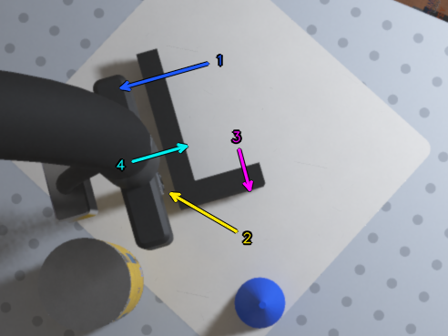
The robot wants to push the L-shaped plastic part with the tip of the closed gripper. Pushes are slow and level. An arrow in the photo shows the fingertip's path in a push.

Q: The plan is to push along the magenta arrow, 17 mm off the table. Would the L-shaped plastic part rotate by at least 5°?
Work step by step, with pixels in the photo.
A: The push goes from (239, 149) to (249, 189).
In the photo, it goes mostly down.
The center of mass is at (187, 145).
The push's line passes right of the center of mass.
Pushing down, right of the center of mass, turns it clockwise.
Answer: Yes
